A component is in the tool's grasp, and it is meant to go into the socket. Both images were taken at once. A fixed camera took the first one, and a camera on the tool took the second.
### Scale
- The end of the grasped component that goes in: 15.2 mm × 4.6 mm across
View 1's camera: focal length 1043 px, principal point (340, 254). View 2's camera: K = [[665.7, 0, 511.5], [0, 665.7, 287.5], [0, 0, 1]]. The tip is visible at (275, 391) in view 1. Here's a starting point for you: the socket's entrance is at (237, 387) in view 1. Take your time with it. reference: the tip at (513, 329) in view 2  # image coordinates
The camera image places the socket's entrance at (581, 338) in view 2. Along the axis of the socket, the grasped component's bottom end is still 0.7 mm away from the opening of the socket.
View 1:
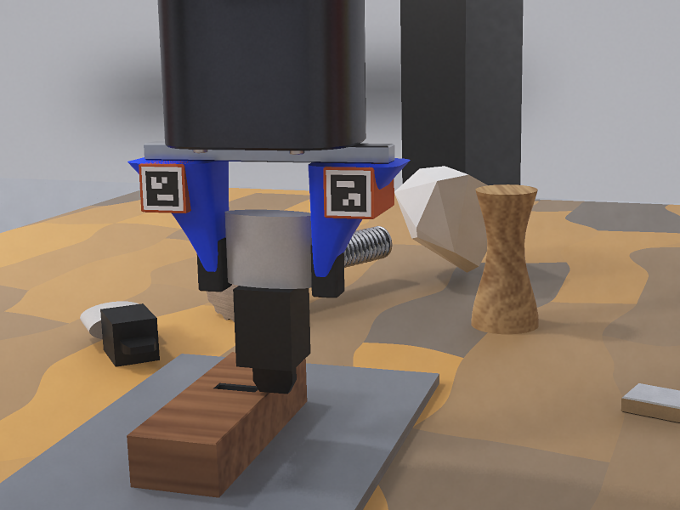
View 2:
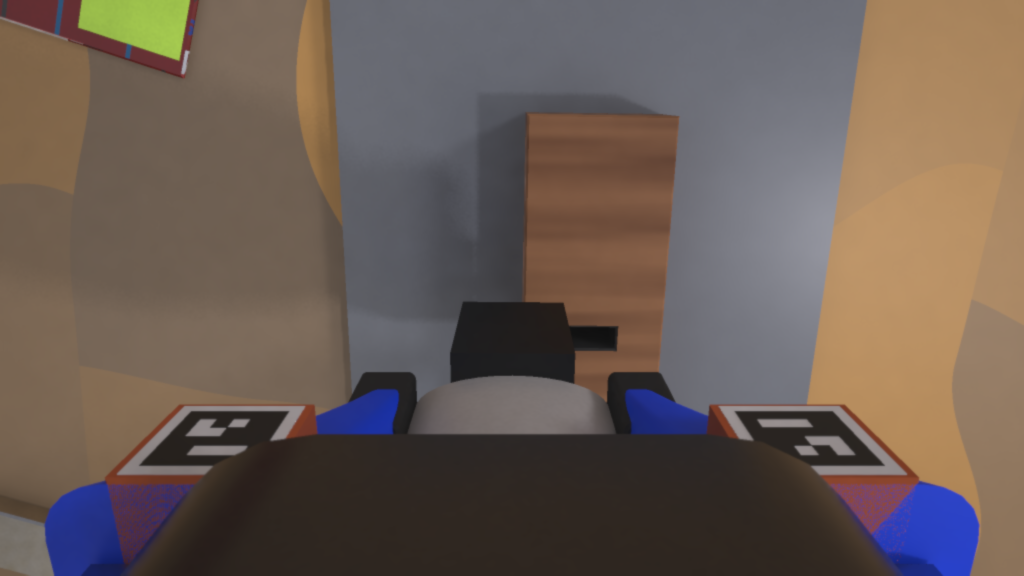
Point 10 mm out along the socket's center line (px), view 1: (235, 361)
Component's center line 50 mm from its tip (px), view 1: (270, 257)
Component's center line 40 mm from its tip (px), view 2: (512, 408)
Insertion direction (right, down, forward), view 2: [0.00, -0.28, 0.96]
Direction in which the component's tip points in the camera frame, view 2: [0.00, -0.28, 0.96]
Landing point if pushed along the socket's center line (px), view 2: (513, 328)
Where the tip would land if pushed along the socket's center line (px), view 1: (275, 393)
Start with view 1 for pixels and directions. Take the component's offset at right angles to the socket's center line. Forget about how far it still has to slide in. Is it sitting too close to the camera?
Yes
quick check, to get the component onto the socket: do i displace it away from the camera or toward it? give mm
away from the camera, 8.1 mm
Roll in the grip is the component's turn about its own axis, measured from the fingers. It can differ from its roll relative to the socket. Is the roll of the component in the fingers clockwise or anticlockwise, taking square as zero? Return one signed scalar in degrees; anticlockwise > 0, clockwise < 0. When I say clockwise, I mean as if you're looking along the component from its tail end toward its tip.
0
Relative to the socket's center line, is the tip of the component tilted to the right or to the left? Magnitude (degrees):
0°
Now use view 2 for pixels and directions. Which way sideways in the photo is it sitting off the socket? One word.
left
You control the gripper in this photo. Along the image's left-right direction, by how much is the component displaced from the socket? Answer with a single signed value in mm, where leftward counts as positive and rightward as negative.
+15.3 mm
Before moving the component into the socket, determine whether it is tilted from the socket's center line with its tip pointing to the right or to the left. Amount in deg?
0°
